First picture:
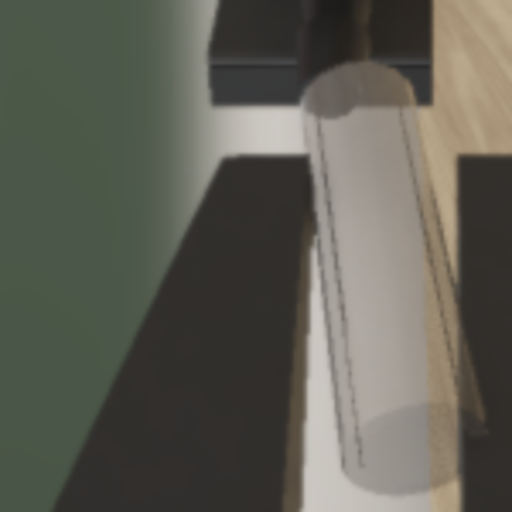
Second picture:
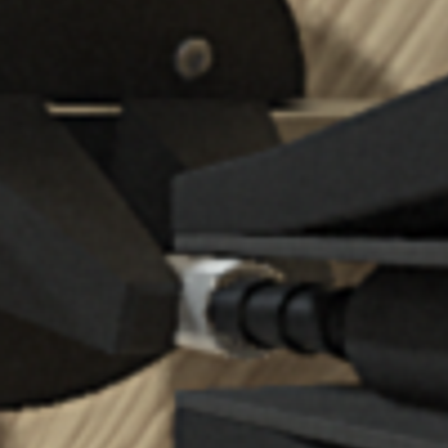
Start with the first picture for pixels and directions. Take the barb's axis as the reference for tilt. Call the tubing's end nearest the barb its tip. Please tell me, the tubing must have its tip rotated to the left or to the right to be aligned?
To the right.
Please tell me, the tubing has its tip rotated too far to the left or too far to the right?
Too far to the left.
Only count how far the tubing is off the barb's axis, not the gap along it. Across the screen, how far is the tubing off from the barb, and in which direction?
2 mm to the right
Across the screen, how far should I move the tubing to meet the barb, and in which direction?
2 mm to the left
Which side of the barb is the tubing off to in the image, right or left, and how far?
Right, 2 mm
